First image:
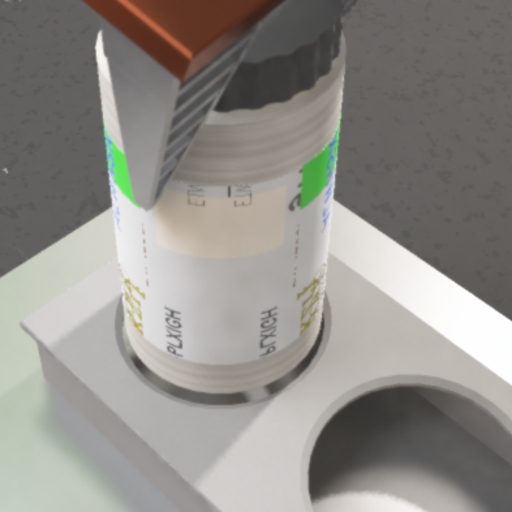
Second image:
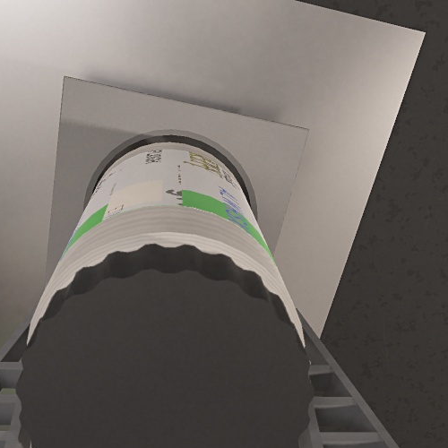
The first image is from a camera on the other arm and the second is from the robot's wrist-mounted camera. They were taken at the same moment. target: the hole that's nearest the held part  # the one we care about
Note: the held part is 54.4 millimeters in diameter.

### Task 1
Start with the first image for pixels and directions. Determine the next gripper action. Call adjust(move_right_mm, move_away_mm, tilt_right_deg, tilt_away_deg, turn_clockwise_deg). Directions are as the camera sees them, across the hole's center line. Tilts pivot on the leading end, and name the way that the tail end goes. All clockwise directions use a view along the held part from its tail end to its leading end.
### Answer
adjust(0.0, 0.7, 0, 0, 0)
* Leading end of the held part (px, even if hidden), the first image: [224, 314]
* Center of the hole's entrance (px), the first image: [224, 315]
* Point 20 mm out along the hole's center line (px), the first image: [224, 268]
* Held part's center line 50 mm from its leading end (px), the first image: [223, 187]
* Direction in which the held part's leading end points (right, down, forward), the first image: [-0.07, 0.75, 0.65]
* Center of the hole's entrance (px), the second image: [170, 220]
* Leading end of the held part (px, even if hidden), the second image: [169, 222]
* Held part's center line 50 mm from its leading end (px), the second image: [168, 277]
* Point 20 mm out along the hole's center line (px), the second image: [170, 238]
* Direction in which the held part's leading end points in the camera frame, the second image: [-0.04, -0.45, 0.89]
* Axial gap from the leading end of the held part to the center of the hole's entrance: 1 mm
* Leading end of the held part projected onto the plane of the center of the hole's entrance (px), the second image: [169, 221]
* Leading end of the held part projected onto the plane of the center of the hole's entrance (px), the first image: [224, 317]
